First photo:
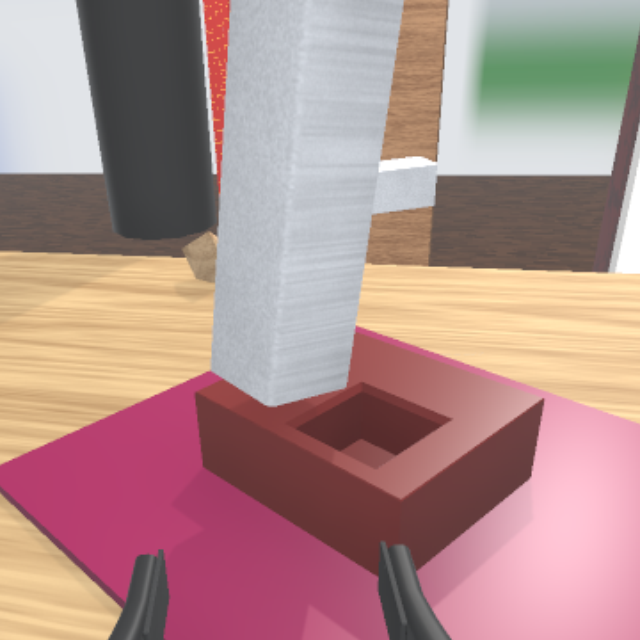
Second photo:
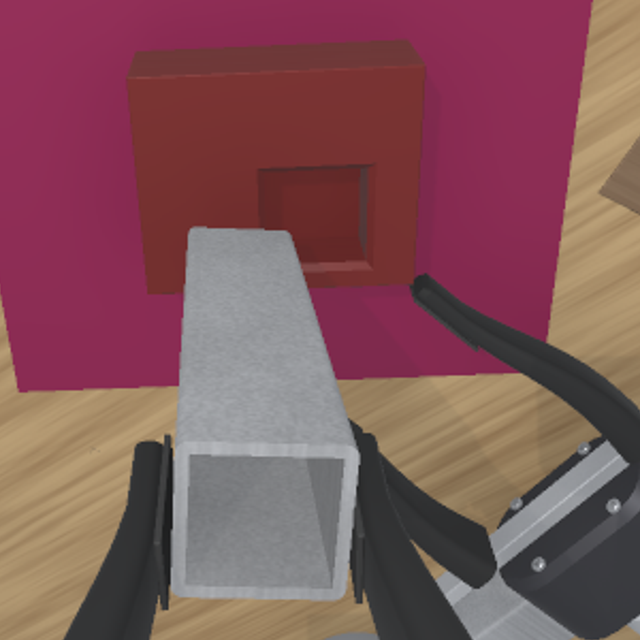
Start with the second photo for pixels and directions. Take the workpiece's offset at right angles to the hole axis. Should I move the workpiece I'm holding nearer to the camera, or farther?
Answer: I should move it nearer.

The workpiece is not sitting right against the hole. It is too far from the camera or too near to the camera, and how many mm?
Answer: Too far from the camera, by 10.8 mm.

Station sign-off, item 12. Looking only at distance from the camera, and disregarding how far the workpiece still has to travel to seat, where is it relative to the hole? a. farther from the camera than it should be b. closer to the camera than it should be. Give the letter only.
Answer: a

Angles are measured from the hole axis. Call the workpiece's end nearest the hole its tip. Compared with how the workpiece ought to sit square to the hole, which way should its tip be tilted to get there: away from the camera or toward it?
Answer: Toward it

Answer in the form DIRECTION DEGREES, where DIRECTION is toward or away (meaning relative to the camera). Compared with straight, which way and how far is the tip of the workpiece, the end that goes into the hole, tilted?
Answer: away 9

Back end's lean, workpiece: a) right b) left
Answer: a

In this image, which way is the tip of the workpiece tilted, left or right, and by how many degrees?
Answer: Left, 2 degrees

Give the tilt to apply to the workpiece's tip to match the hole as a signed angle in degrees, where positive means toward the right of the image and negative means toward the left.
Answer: +2°

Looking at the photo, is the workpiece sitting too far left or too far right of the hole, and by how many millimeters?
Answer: Too far left, 25.0 mm

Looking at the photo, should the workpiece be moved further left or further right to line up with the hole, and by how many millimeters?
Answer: Further right, 25.0 mm

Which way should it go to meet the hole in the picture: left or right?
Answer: Right

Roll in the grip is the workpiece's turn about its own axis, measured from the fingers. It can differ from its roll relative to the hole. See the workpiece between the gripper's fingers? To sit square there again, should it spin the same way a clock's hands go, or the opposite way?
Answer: It should spin the opposite way to a clock's hands, by 5°.

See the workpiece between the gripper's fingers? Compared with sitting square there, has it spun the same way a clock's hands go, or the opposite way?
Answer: It has spun the same way as a clock's hands, by 5°.

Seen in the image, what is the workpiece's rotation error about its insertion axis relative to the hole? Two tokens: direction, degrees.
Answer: clockwise 5

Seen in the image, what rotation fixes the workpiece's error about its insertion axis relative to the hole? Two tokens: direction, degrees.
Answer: anticlockwise 5

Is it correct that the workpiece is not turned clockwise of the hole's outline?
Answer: No
